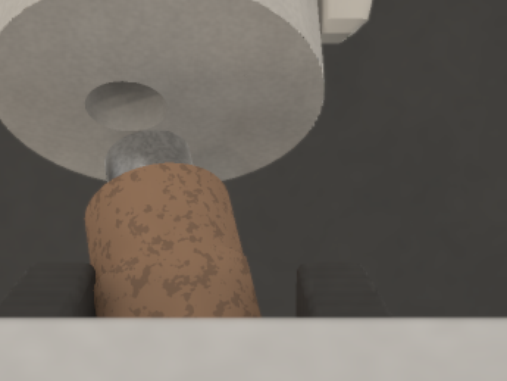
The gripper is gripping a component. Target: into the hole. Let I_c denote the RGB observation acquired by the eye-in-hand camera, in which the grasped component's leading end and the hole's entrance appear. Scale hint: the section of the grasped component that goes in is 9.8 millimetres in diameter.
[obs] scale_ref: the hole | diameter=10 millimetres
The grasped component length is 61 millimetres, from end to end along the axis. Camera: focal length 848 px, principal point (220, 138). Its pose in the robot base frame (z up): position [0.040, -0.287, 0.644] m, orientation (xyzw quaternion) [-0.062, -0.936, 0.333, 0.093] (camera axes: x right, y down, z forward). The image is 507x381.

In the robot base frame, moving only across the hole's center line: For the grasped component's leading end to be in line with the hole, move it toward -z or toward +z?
-z
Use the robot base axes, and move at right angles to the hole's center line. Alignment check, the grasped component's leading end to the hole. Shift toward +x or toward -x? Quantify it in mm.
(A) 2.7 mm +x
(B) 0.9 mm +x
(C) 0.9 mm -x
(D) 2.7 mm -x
A
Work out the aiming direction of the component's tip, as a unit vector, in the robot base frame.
[0.04, -1.00, 0.07]
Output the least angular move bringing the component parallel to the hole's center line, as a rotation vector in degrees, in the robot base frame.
[-1, -1, -12]
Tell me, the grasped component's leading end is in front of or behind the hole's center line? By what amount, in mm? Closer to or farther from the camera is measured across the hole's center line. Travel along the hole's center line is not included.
In front, 2.2 mm
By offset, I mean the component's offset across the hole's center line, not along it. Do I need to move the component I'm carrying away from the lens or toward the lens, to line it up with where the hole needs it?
I need to move it away from the lens.
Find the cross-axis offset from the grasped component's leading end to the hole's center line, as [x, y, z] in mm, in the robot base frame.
[2.7, -0.6, -2.3]
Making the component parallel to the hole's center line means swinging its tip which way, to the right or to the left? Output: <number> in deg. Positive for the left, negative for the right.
-12
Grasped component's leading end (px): (146, 153)
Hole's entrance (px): (126, 107)
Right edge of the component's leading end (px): (186, 149)
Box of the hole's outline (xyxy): [84, 81, 167, 130]
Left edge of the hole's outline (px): (84, 104)
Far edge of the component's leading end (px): (144, 175)
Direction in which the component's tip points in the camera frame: [-0.20, -0.81, 0.55]
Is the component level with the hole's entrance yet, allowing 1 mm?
No
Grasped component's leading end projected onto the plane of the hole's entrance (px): (150, 97)
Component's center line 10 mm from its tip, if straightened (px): (142, 231)
